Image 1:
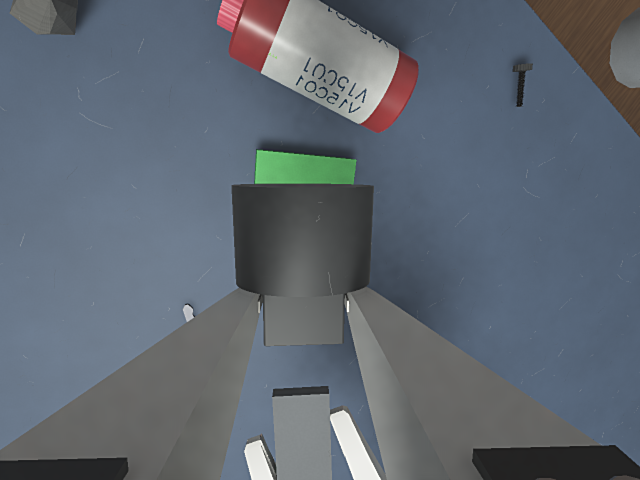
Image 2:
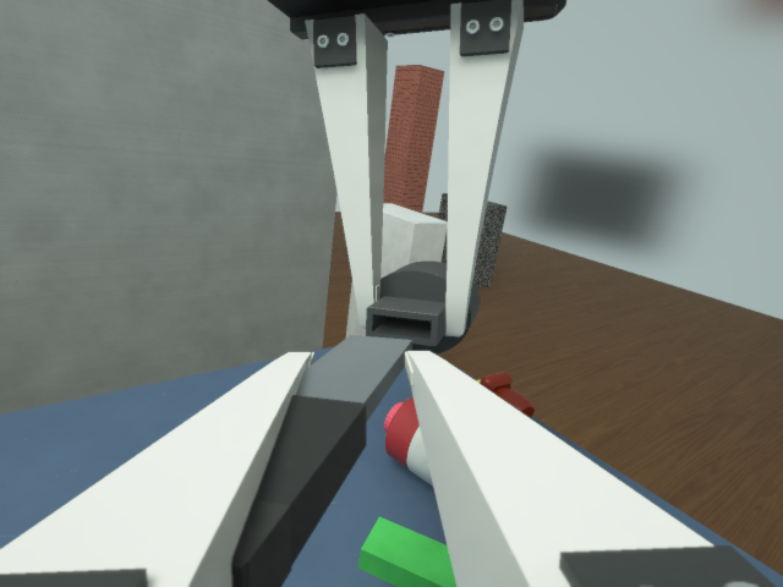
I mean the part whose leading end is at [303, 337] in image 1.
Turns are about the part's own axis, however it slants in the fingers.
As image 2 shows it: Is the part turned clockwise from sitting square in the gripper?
yes

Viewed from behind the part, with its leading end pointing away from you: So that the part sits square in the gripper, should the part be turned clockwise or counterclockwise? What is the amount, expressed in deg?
clockwise, 2.3 degrees
